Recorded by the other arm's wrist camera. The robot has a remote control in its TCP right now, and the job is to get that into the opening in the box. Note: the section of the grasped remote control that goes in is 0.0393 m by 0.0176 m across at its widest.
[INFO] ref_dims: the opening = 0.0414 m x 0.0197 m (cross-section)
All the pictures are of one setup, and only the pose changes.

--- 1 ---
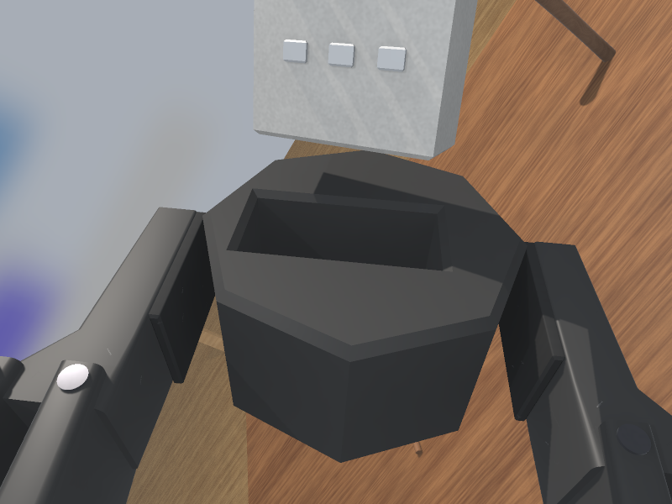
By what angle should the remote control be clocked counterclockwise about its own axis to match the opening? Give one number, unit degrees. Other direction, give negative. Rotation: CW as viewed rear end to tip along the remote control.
21
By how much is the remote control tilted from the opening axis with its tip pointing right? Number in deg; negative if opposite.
-1
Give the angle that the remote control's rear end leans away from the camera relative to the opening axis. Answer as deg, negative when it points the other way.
18
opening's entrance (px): (343, 226)
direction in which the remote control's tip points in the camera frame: [-0.07, 0.92, 0.38]

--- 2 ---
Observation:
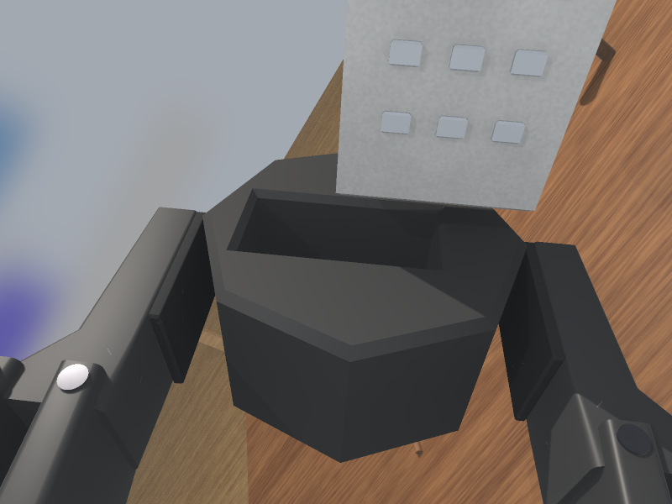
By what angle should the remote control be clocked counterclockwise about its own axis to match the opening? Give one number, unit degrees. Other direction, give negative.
-1
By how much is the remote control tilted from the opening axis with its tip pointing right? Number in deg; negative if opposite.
-1
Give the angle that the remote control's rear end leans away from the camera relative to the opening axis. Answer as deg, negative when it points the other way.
-1
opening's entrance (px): (343, 226)
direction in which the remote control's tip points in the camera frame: [-0.05, 0.75, 0.65]

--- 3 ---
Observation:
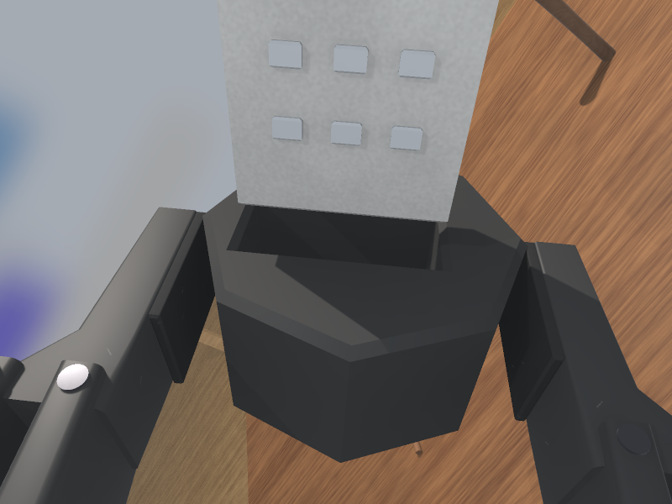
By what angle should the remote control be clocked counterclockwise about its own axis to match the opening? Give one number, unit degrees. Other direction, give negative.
0
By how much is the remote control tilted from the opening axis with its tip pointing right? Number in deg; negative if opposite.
0
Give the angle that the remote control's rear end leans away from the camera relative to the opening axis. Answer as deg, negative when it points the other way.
0
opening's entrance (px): (343, 226)
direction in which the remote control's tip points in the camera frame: [-0.04, 0.77, 0.64]

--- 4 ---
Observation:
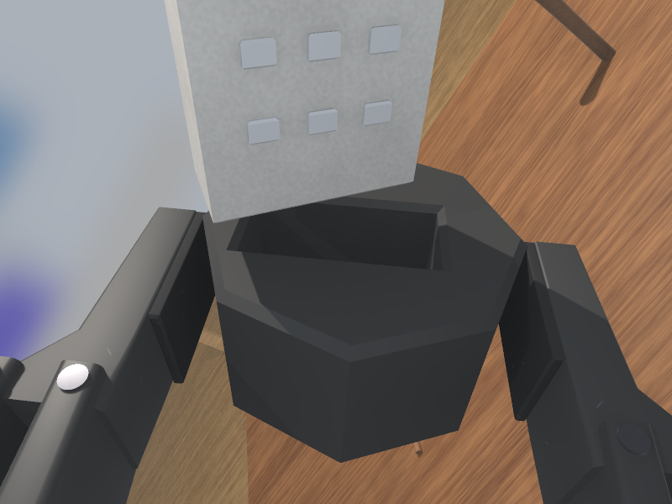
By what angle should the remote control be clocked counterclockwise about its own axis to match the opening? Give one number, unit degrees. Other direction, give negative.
-28
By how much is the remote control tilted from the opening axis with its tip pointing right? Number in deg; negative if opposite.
0
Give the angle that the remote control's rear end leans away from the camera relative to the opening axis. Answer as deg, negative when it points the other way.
-2
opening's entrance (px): (343, 226)
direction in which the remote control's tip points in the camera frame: [-0.04, 0.74, 0.67]

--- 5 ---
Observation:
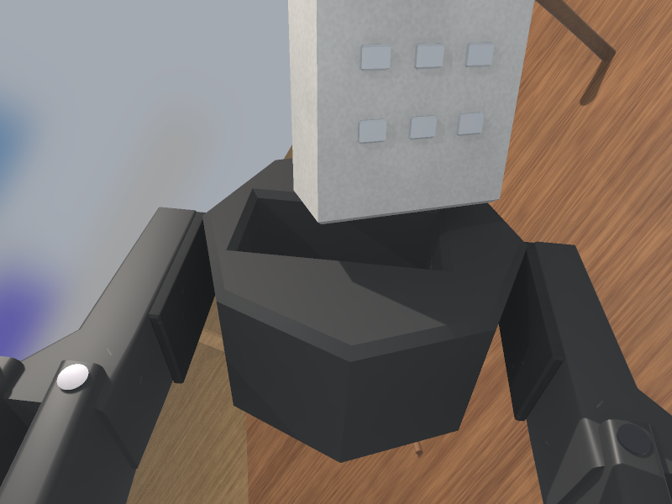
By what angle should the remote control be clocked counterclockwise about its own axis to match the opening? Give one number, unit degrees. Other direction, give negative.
-24
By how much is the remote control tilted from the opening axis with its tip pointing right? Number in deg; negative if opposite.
3
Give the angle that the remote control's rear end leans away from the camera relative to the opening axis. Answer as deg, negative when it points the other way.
12
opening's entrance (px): (343, 226)
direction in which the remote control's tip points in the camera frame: [-0.01, 0.89, 0.46]

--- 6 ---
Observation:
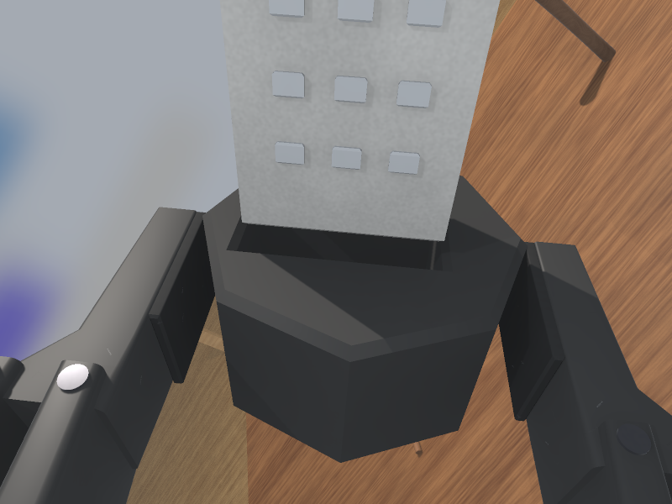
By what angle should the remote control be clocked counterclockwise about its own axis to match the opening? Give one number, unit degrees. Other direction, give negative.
0
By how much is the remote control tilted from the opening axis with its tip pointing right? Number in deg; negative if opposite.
0
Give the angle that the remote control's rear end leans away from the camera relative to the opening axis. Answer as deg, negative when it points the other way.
0
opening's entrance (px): (343, 226)
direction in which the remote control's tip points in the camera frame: [-0.04, 0.77, 0.64]

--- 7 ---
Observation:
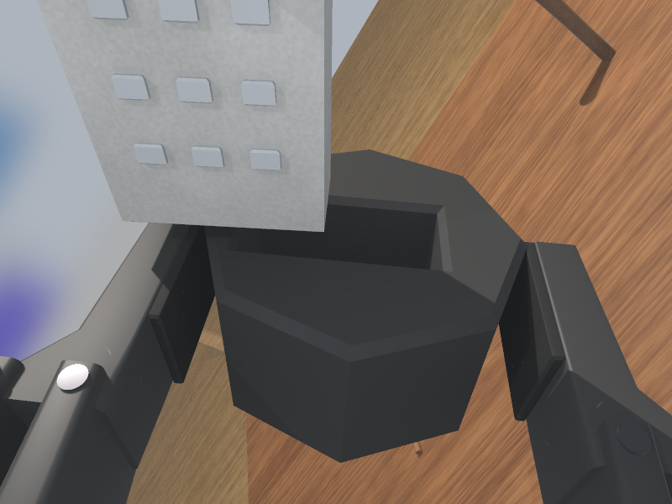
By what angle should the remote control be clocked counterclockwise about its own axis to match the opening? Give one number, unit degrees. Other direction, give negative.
-2
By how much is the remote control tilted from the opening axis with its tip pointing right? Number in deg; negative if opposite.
2
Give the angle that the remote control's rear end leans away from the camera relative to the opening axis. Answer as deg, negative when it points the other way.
-5
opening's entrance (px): (343, 226)
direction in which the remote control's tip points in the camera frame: [-0.02, 0.70, 0.71]
